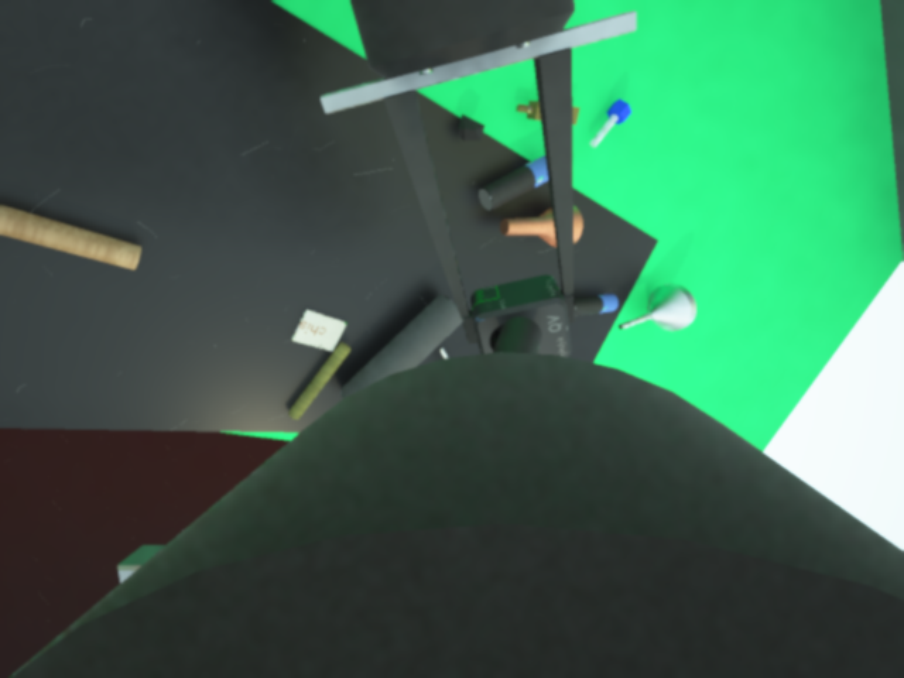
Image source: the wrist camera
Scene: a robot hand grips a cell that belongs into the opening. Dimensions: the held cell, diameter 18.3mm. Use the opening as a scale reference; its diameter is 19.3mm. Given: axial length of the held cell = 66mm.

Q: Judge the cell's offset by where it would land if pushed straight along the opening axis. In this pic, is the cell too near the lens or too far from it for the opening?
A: Too near
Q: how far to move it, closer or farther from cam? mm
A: farther, 5 mm
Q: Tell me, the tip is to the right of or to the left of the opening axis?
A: right
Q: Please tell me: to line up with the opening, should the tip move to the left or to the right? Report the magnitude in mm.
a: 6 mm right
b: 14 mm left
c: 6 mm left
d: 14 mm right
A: c
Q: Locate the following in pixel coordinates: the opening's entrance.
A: (509, 340)
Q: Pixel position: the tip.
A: (521, 333)
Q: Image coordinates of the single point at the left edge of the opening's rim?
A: (489, 345)
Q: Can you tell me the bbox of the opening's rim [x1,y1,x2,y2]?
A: [489, 322, 530, 356]
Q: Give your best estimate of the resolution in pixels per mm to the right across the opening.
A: 2.2
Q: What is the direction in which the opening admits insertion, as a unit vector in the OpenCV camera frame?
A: [-0.03, -0.56, 0.83]
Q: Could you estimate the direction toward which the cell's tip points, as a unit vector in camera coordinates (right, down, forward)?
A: [0.30, -0.57, 0.76]
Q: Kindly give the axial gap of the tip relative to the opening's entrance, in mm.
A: 4
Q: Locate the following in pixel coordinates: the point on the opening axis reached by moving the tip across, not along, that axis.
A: (510, 344)
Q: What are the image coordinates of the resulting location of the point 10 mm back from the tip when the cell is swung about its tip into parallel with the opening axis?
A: (525, 346)
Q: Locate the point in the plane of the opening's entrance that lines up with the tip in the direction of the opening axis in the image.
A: (520, 329)
